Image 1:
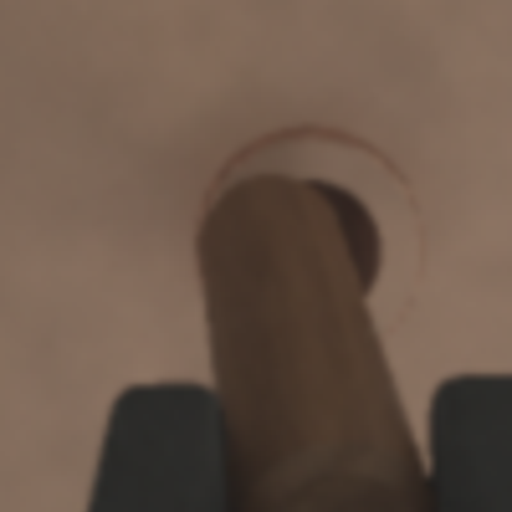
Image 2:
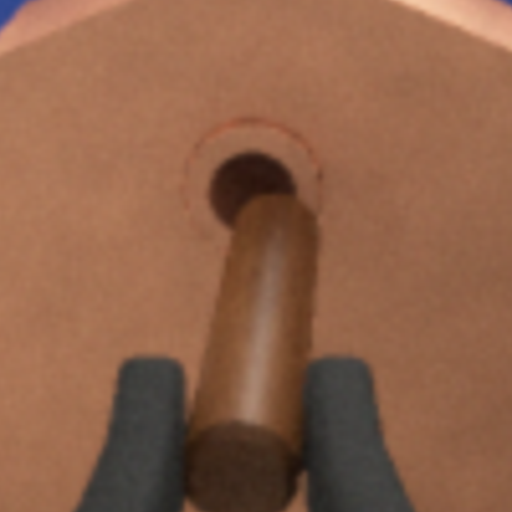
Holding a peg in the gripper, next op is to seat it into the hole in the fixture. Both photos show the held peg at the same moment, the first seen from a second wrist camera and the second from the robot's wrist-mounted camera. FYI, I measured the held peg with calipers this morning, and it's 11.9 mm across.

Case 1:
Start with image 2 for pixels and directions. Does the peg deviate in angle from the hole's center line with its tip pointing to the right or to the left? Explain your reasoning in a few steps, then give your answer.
Tip at (276, 231)
50 mm back along its center line: (251, 395)
If it were straight, that would be at (272, 389)
The difference has a component of 20.9 px to the left
At about 9.38 px/mm, that's 20.9 / 9.38 = 2.2 mm
Its rear end leans asin(2.2 / 50) = 3° that way, so its tip points to the right
Final answer: right
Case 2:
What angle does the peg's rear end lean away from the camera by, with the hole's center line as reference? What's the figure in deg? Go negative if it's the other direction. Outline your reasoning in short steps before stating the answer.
If it were straight, the peg would be seen about 20° from end-on
It's seen about 21° from end-on
Its rear end leans 21 - 20 = 1° further from the camera, so its tip points nearer to the camera
Final answer: 1
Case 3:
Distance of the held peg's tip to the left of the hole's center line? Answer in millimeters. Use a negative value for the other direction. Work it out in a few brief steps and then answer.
Tip at (276, 231), hole at (252, 193)
Gap along the axis ≈ 7.3 mm
Pushed straight in, it lands at (277, 213)
Its miss has a component of 25.9 px to the right
Scale that way ≈ 7.07 px/mm
Offset = 25.9 / 7.07 = 3.7 mm
Final answer: -3.7
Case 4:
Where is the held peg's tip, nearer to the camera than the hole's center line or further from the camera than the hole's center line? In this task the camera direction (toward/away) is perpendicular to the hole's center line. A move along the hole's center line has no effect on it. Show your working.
Image 2: tip at (276, 231), hole at (252, 193)
Image 1: tip at (269, 242), hole at (310, 252)
Let g be the gap along the axis, d the offset away from image 2's camera, and s the offset to the right in image 2
s ≈ 3.7 mm
In image 2 it looks 4.9 mm out along the axis: 0.31 g + 0.95 d - 0.03 s = 4.9
In image 1 it looks -1.2 mm out along the axis: 0.26 g - 0.96 d - 0.12 s = -1.2
Solving: g = 7.5 mm, d = 2.8 mm
Final answer: further
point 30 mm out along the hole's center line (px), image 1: (322, 364)
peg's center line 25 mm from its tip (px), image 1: (289, 329)
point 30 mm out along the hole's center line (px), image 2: (246, 270)
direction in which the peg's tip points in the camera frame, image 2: [0.07, -0.39, 0.92]
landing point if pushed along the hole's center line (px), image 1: (268, 219)
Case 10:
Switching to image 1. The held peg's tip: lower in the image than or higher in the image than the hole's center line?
higher
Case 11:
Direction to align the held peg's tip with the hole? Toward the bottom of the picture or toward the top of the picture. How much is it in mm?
2.8 mm down
